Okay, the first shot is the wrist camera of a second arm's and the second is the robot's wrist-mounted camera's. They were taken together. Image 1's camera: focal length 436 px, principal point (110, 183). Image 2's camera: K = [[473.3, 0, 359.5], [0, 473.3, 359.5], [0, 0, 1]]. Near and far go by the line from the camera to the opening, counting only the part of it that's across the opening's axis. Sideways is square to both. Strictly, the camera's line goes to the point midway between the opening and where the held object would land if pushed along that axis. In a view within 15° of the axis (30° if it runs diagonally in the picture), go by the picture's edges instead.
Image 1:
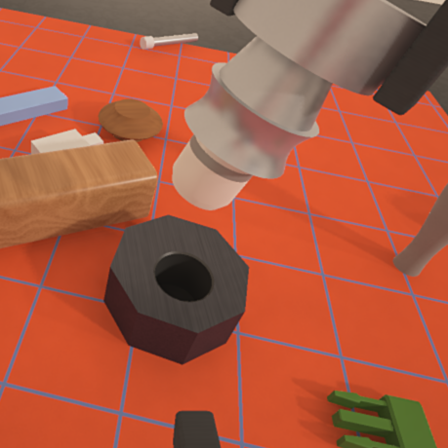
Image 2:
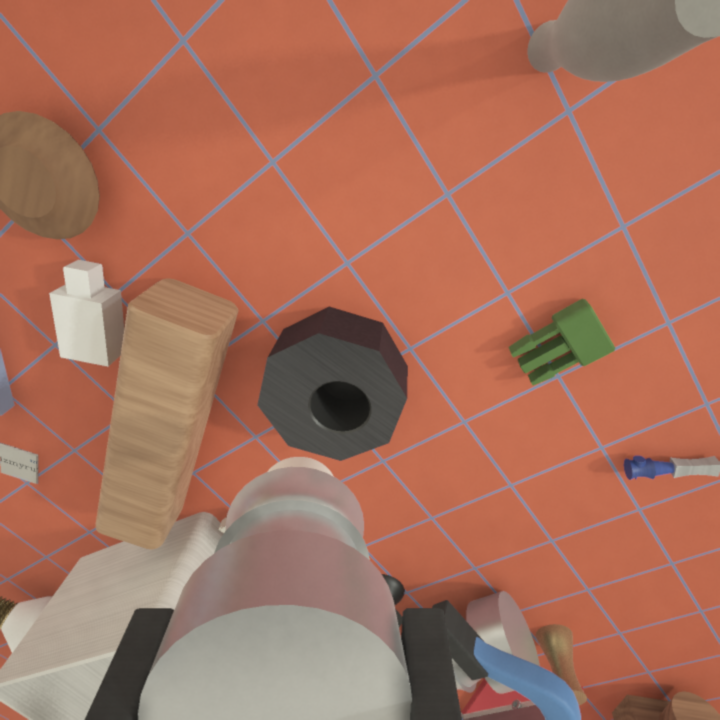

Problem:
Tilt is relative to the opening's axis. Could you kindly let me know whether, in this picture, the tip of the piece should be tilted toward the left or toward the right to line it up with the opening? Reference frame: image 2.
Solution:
The tip should be tilted toward the right.
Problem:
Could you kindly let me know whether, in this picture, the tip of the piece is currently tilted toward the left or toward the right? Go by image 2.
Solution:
The tip is tilted toward the left.
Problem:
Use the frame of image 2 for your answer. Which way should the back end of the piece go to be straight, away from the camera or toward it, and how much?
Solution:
Away from the camera, 17 degrees.
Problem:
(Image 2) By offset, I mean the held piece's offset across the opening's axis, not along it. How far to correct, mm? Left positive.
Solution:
-7 mm
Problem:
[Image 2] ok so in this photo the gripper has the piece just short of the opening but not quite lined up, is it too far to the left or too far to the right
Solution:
too far to the left
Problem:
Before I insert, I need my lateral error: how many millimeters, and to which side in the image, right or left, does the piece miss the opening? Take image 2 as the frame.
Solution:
7 mm, left
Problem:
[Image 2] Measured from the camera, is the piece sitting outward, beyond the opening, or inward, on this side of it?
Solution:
Outward
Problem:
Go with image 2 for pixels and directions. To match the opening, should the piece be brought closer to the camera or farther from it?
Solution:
Closer
